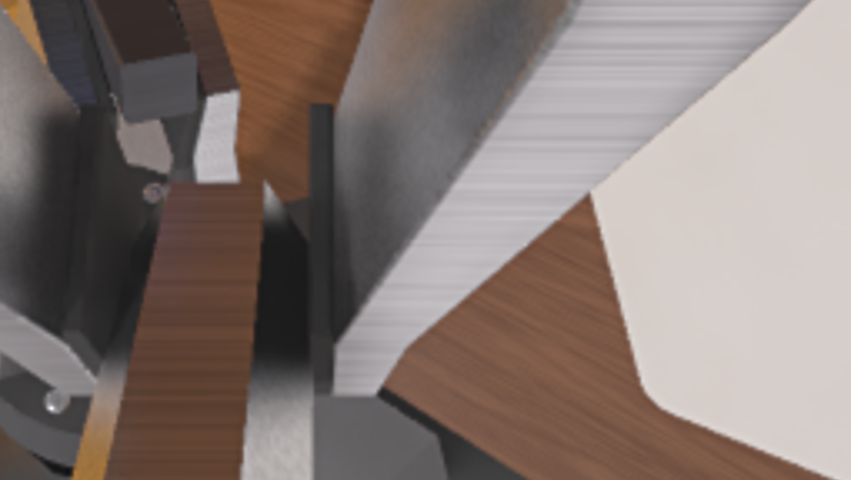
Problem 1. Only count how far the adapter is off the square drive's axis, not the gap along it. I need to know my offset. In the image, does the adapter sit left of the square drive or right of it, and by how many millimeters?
Left of it, 1.3 mm
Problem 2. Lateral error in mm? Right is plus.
-1.3 mm
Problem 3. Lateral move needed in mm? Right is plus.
1.3 mm
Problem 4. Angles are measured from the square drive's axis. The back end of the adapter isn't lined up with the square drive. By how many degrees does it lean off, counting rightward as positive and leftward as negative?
-18°
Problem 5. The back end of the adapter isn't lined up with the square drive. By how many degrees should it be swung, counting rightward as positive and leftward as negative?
+18°
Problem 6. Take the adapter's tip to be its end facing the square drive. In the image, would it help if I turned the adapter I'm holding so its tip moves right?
No
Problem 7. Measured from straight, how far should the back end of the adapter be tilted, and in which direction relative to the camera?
19°, away from the camera
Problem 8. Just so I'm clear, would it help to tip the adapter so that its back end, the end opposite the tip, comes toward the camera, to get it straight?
No
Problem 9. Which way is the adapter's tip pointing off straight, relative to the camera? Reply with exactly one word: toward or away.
away
